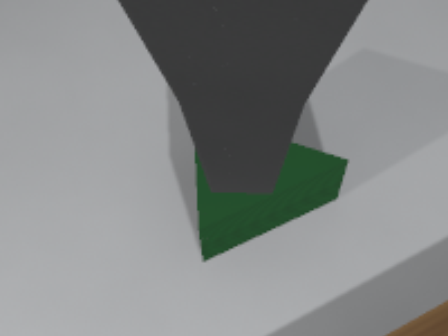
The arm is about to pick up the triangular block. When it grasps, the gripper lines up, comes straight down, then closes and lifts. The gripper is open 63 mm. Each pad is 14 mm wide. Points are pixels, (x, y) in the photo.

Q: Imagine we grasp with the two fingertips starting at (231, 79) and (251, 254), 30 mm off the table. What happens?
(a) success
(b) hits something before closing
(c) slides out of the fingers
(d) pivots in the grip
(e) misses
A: a
